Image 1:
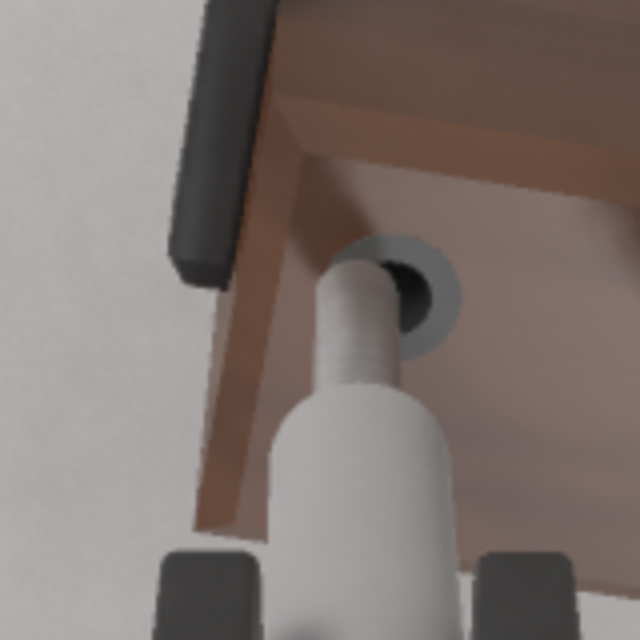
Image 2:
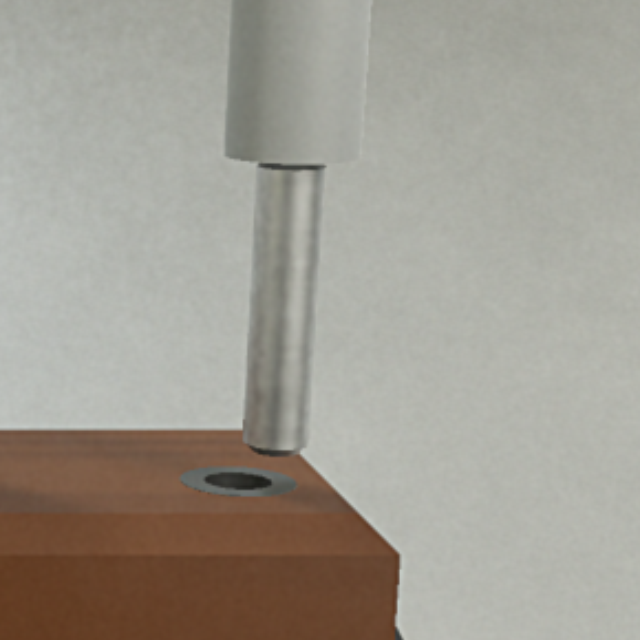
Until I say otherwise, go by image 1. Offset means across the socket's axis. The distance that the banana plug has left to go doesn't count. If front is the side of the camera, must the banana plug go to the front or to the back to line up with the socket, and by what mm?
To the back, 1 mm.
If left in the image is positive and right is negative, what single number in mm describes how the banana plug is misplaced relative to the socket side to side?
+2 mm
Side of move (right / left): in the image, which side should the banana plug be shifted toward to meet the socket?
Right
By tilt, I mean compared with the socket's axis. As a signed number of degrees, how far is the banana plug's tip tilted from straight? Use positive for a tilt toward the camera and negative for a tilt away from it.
-2.1°
